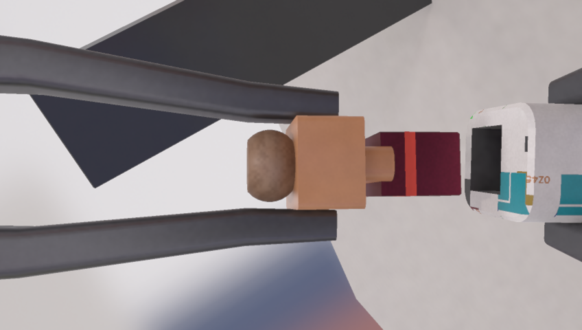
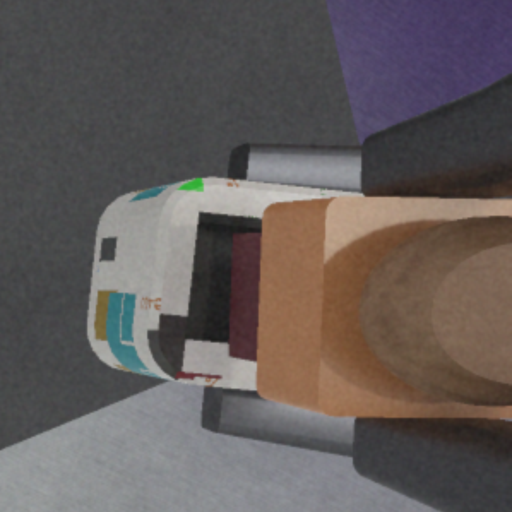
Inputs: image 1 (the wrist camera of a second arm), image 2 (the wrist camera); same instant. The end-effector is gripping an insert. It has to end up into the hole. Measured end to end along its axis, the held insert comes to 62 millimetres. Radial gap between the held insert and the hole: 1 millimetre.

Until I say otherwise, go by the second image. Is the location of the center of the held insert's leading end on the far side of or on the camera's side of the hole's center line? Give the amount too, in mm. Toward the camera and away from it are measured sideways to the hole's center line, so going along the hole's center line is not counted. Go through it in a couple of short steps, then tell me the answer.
The second image: tip at (288, 296), hole at (254, 281)
The first image: tip at (448, 165), hole at (485, 159)
Let g be the gap along the axis, d the offset away from the second image's camera, and s the offset downward in the second image
s ≈ 2.2 mm
In the second image it looks 4.9 mm out along the axis: 0.38 g + 0.93 d - 0.01 s = 4.9
In the first image it looks 10.5 mm out along the axis: 0.9 g - 0.43 d - 0.04 s = 10.5
Solving: g = 12.0 mm, d = 0.4 mm
=> 0.4 mm to the far side

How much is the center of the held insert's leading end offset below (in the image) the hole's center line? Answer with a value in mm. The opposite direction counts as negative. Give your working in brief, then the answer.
Tip at (288, 296), hole at (254, 281)
Gap along the axis ≈ 11.9 mm
Pushed straight in, it lands at (256, 295)
Its miss has a component of 13.6 px down in the image
Scale that way ≈ 6.25 px/mm
Offset = 13.6 / 6.25 = 2.2 mm
=> 2.2

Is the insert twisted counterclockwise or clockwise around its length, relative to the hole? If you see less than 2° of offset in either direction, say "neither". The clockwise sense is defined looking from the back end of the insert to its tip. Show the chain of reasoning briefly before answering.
Across its tip, its midline runs from (285, 354) to (290, 238)
Matched to the hole, that would run from (281, 353) to (295, 238)
So it's rolled about 5° counterclockwise
=> counterclockwise

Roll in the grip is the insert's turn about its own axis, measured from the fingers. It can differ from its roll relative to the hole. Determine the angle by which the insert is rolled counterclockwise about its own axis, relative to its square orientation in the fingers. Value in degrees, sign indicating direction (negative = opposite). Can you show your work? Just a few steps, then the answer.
Across its tip, its midline runs from (285, 354) to (290, 238)
Square in the fingers, that would run from (285, 354) to (290, 238)
So it's rolled about 0°
=> 0

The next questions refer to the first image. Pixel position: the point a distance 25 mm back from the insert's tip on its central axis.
(369, 165)

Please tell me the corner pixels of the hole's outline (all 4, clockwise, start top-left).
(471, 128), (502, 124), (500, 194), (470, 190)

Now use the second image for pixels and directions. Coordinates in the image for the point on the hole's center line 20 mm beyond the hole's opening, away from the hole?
(308, 281)

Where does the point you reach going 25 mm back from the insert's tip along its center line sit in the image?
(366, 301)

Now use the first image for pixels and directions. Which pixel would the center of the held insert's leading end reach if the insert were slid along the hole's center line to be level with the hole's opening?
(486, 166)
